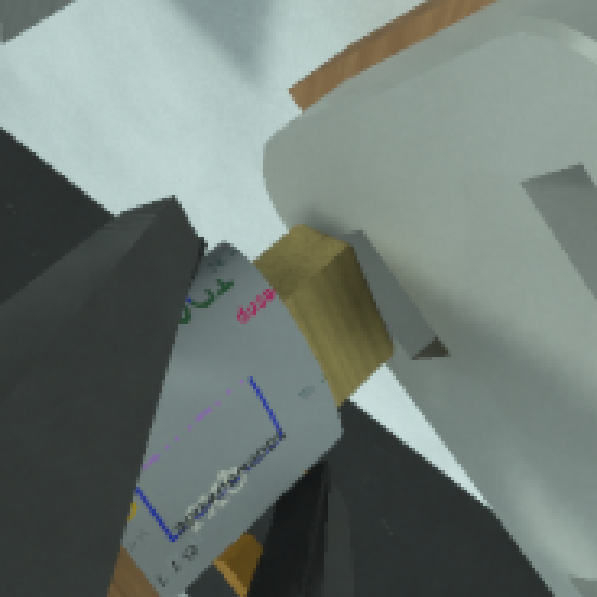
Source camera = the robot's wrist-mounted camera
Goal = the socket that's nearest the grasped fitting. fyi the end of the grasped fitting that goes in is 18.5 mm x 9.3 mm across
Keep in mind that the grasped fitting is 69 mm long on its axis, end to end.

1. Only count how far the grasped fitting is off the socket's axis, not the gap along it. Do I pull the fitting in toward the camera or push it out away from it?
Pull it in toward the camera, 4.2 mm.

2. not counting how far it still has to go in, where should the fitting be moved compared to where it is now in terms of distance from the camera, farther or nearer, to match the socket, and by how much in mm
nearer, 4.2 mm

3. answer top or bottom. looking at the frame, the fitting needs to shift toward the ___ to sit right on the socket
bottom

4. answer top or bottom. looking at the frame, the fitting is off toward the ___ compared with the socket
top

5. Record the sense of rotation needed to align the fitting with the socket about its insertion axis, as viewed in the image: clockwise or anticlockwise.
anticlockwise

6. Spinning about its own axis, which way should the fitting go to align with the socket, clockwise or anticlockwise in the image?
It should go anticlockwise.

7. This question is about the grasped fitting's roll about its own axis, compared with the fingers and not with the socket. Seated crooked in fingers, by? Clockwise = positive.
+11°

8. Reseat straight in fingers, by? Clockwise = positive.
-11°
